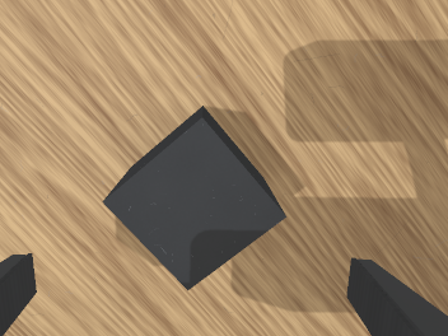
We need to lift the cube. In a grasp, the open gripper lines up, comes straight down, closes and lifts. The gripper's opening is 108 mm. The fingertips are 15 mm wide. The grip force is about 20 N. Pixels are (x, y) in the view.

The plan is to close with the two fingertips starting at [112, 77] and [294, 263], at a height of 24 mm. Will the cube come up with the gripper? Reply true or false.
true
